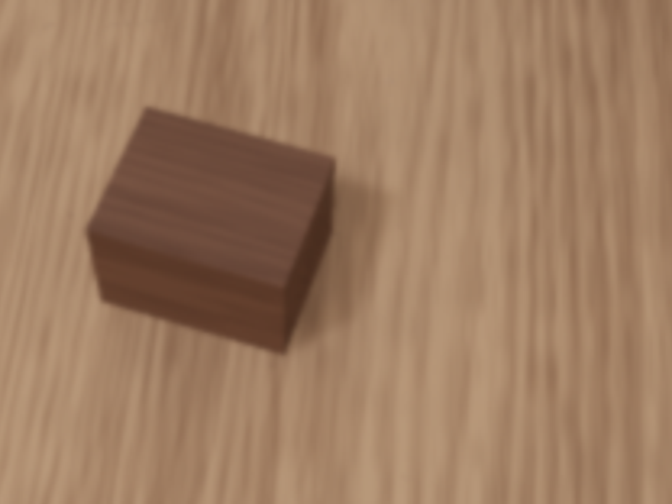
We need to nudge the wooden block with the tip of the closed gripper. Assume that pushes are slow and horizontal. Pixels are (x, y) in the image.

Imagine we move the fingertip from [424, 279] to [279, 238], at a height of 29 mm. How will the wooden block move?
It slides along with almost no turn.
